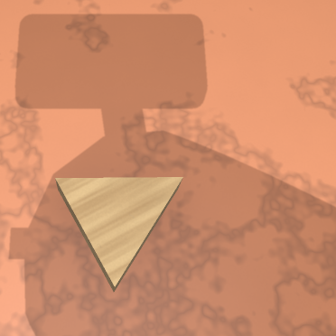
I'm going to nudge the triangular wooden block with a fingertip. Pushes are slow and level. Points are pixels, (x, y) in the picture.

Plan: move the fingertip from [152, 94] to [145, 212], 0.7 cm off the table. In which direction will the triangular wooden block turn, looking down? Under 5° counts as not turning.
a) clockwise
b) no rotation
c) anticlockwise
a

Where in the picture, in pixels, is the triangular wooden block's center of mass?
[117, 217]

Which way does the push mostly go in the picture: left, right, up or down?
down
